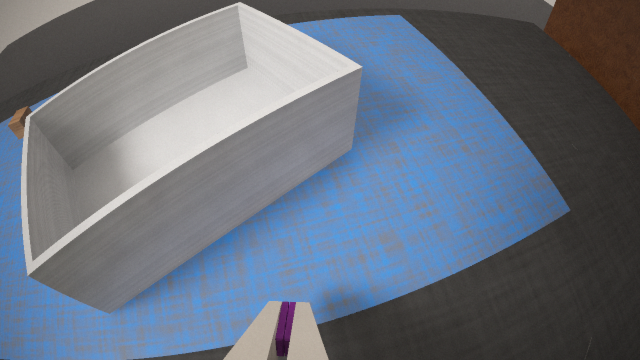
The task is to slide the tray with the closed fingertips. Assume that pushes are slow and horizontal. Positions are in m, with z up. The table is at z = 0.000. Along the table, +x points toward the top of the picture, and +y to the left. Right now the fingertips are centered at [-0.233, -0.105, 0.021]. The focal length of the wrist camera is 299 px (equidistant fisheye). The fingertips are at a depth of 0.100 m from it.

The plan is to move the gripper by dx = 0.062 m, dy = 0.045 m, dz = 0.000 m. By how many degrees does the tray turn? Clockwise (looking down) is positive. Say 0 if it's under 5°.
0
